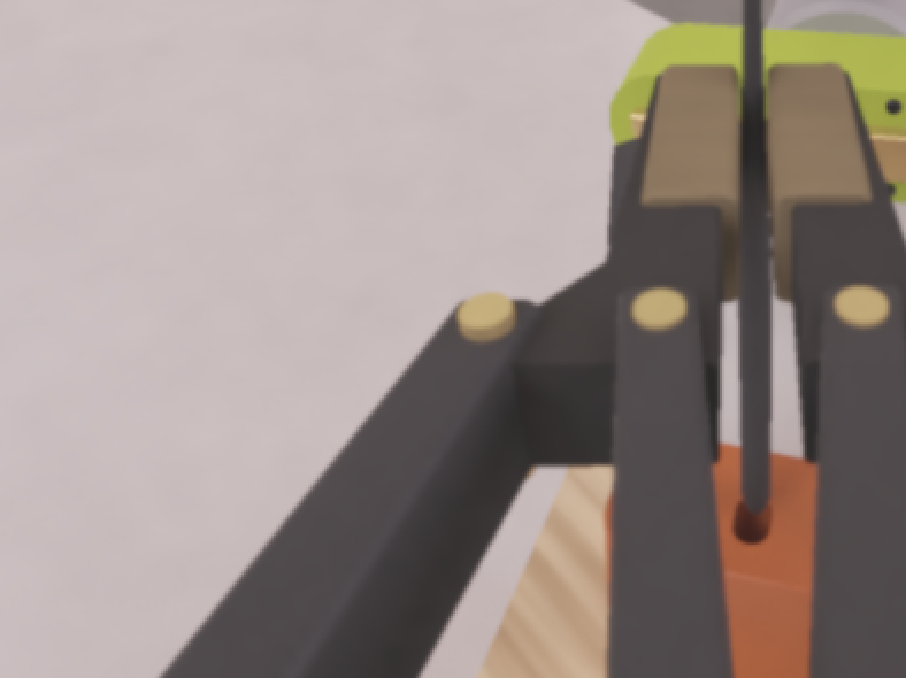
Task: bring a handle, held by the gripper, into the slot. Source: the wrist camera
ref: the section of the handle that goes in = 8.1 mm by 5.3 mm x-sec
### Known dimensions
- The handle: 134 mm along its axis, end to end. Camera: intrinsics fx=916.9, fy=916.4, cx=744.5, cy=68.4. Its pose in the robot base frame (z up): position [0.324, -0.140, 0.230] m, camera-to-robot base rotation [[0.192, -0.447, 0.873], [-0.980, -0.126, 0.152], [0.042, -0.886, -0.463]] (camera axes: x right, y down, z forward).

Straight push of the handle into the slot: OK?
Not yet. Tilt the handle's rear end 3 degrees to the right, pivoting on its leading end. Turn it 11 degrees clockwise, as seen from its rear end. Move the handle 3.4 mm toward the viewer. Then guide it straight in.
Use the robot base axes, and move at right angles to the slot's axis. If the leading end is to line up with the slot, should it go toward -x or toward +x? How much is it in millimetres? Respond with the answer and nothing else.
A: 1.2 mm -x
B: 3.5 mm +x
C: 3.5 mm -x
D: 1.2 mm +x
C
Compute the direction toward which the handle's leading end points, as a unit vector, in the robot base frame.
[0.00, -0.05, -1.00]
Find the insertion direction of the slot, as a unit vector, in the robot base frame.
[0.00, 0.00, -1.00]
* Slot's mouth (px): (752, 519)
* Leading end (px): (756, 501)
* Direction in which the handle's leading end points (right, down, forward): [0.01, 0.89, 0.46]
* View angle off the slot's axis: 36 degrees
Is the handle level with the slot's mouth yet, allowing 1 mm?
Yes
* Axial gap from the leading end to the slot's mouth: 0.2 mm
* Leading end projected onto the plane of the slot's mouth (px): (756, 502)
